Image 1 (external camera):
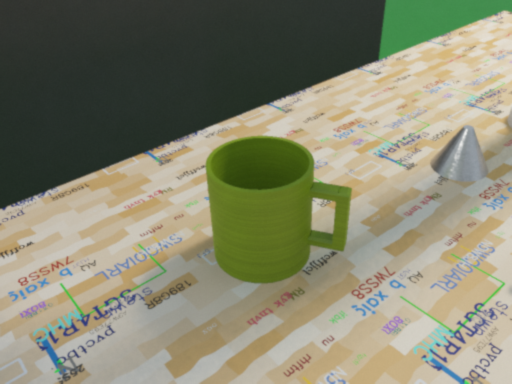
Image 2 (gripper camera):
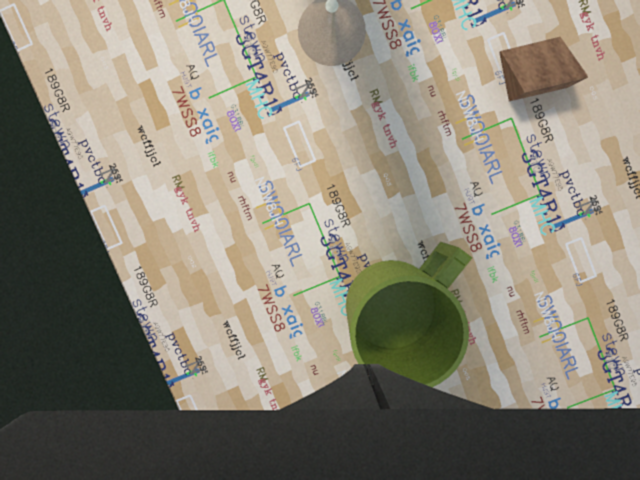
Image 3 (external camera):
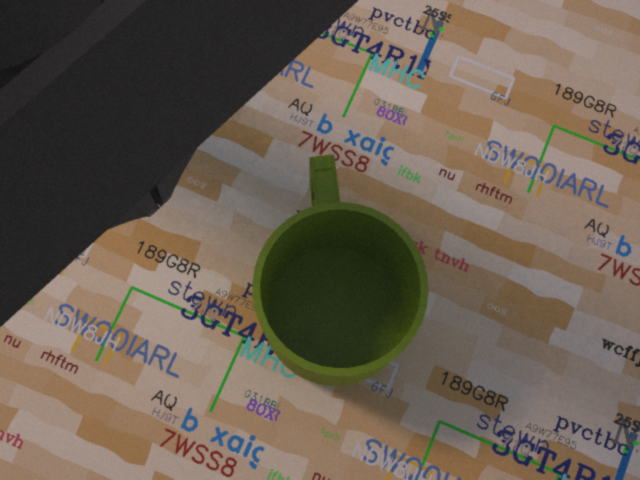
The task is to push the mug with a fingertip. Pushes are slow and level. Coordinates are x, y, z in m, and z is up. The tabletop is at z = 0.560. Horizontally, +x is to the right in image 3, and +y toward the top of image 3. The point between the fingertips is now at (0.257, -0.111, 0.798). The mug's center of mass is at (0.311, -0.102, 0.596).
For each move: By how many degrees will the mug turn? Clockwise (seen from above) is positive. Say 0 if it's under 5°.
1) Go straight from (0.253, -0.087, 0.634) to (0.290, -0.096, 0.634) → 0
